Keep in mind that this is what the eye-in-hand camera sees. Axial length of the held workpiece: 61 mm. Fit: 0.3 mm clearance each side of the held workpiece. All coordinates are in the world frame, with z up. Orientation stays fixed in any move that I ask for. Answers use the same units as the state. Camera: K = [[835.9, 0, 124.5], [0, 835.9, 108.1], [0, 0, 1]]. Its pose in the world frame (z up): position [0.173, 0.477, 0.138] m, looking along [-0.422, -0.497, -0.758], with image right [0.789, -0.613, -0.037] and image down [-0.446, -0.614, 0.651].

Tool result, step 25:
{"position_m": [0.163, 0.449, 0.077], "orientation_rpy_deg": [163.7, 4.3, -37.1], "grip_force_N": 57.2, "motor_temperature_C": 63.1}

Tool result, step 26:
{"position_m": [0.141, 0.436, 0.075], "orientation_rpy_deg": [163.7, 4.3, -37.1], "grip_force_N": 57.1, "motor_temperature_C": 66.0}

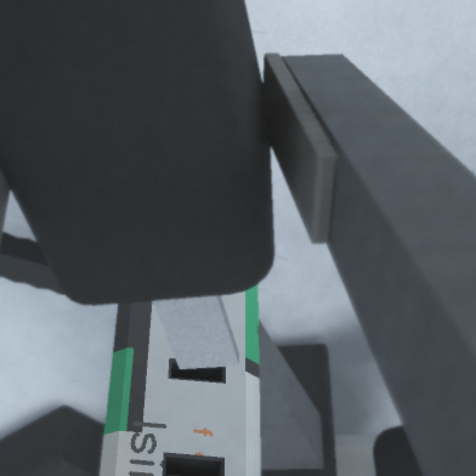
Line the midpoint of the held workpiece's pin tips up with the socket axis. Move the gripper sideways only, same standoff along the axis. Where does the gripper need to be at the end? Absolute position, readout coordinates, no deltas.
[0.140, 0.436, 0.077]
